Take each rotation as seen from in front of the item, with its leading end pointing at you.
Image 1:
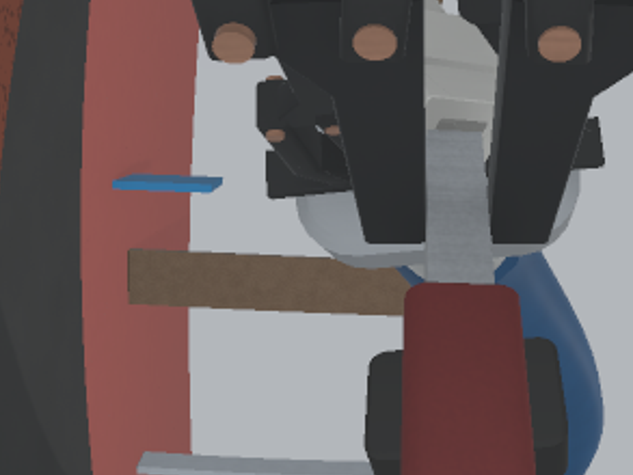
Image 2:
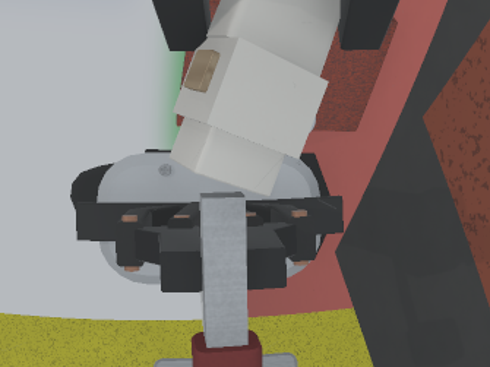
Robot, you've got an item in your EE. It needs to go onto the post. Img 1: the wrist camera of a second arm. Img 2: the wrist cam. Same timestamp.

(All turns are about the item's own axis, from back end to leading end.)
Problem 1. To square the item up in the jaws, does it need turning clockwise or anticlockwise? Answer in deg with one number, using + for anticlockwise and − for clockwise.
31.7
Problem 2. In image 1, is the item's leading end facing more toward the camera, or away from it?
toward
